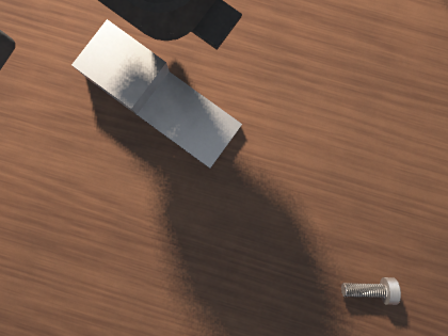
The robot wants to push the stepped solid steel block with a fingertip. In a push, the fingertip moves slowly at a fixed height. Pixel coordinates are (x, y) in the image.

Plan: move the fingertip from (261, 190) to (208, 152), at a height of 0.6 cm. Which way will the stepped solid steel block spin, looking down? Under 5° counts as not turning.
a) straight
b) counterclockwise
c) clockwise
a
